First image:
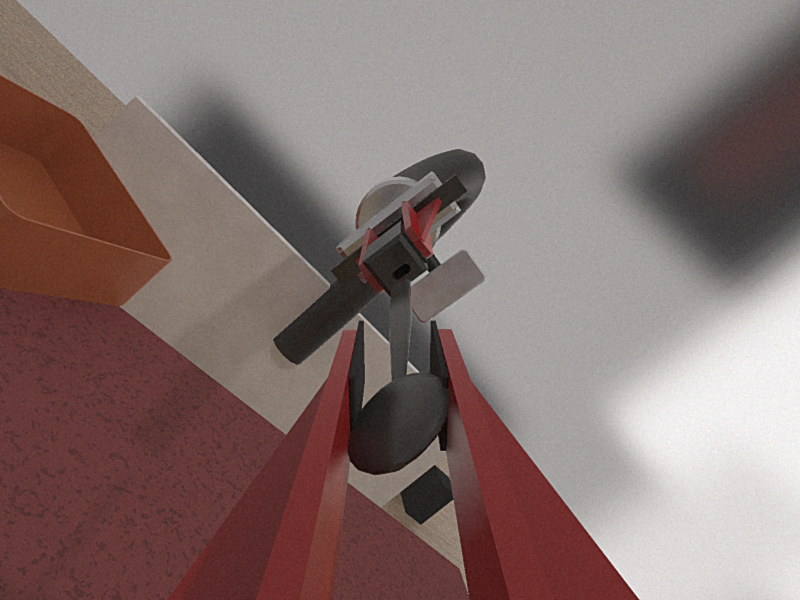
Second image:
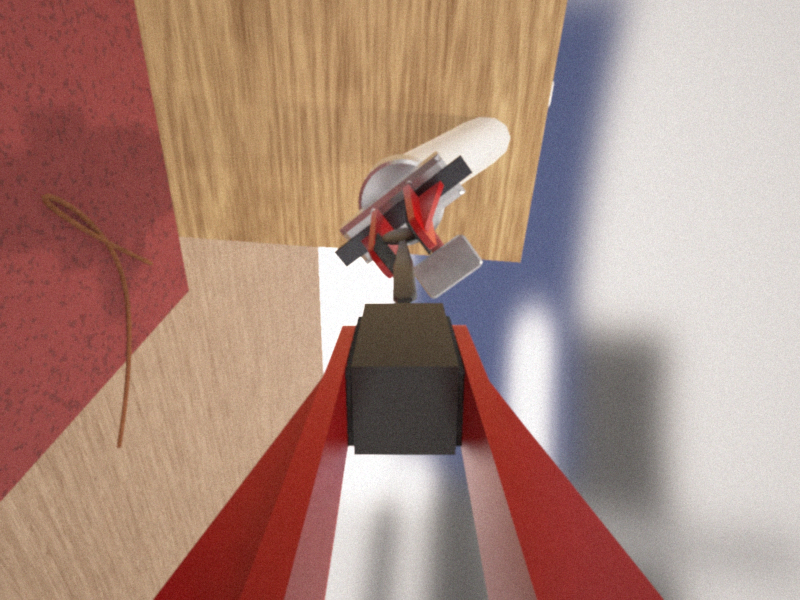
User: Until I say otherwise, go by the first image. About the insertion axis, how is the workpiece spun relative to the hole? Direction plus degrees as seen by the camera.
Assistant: CW 9°
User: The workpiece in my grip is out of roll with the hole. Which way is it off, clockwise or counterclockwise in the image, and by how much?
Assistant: Clockwise, by 9°.
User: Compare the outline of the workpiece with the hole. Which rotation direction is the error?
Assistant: Clockwise
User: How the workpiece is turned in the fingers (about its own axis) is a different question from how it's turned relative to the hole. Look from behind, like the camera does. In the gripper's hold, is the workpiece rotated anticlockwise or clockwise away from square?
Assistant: It's rotated anticlockwise by 28 degrees.
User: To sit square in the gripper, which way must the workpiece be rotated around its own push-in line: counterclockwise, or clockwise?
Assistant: It must be rotated clockwise, by 28 degrees.
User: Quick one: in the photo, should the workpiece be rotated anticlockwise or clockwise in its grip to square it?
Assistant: It should be rotated clockwise in its grip.
